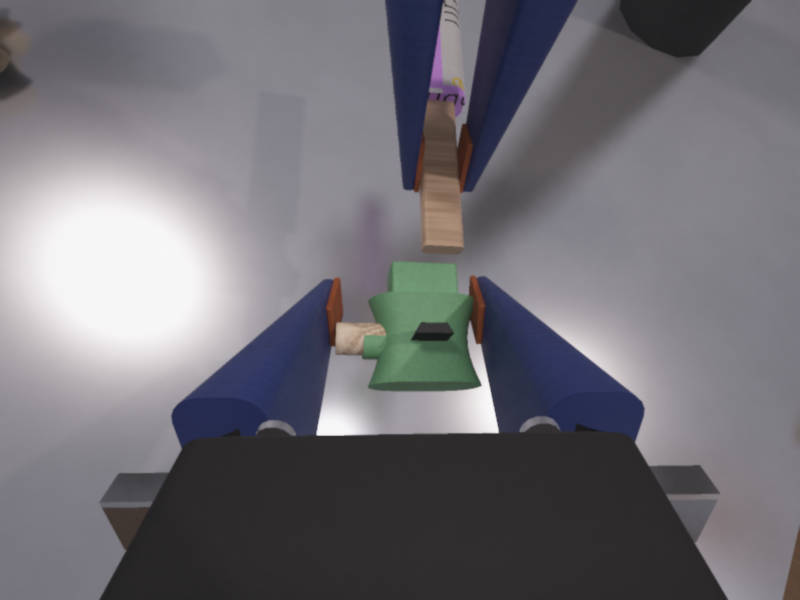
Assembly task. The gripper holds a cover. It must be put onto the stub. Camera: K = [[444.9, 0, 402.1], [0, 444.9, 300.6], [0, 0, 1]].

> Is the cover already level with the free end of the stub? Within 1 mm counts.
No
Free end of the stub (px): (442, 249)
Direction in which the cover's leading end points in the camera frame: [-0.02, -0.95, 0.33]
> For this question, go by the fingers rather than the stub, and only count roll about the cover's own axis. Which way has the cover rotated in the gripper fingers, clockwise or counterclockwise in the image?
Clockwise
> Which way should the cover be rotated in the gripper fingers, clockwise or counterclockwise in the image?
Counterclockwise
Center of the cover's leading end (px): (421, 270)
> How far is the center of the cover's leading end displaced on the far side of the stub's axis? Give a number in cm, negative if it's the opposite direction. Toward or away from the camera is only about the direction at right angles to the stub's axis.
-0.31
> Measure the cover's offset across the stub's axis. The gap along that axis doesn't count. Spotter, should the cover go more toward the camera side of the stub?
No
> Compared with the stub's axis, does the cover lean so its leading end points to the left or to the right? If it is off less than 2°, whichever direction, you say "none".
none
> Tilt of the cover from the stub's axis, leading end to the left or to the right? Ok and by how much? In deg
0°
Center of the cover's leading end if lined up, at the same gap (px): (443, 273)
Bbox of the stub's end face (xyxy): [421, 245, 463, 254]
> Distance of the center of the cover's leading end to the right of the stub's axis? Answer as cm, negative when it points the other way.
-0.64
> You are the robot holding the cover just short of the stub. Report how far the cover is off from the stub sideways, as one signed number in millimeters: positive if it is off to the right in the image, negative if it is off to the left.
-6.4 mm
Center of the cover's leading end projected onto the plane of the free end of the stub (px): (420, 246)
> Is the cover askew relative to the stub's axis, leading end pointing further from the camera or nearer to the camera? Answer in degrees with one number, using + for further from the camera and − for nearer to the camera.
0
